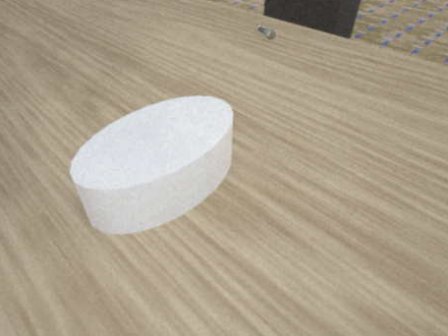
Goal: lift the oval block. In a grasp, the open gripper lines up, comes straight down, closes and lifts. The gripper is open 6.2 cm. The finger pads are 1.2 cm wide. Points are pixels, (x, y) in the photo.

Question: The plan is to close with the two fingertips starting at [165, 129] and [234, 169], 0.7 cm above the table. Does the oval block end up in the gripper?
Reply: Yes
